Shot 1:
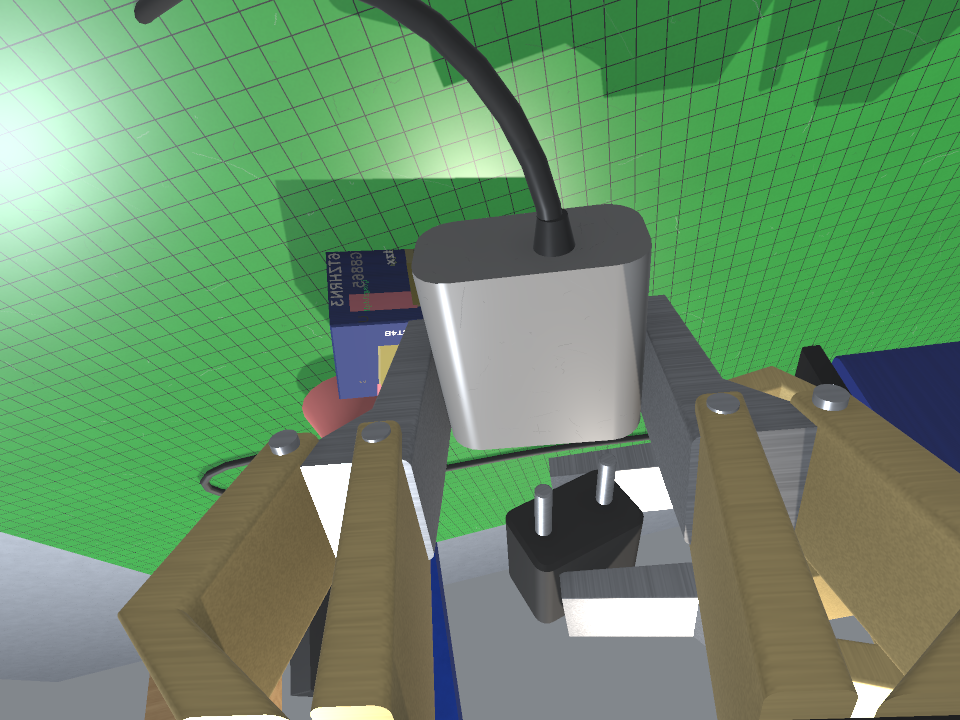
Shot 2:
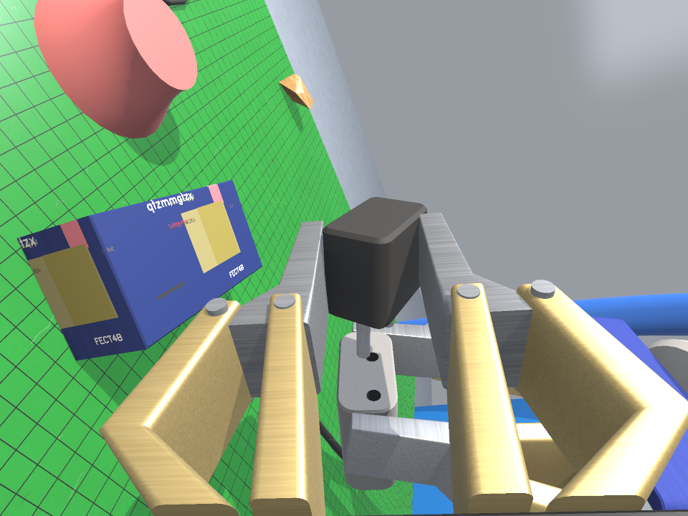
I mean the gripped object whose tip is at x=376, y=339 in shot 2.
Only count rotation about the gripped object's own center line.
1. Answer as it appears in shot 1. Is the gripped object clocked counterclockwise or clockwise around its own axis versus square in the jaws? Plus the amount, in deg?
28.0 degrees counterclockwise
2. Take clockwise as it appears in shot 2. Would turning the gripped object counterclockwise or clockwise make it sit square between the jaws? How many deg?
28.0 degrees counterclockwise
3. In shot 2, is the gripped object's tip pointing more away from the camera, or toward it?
Away
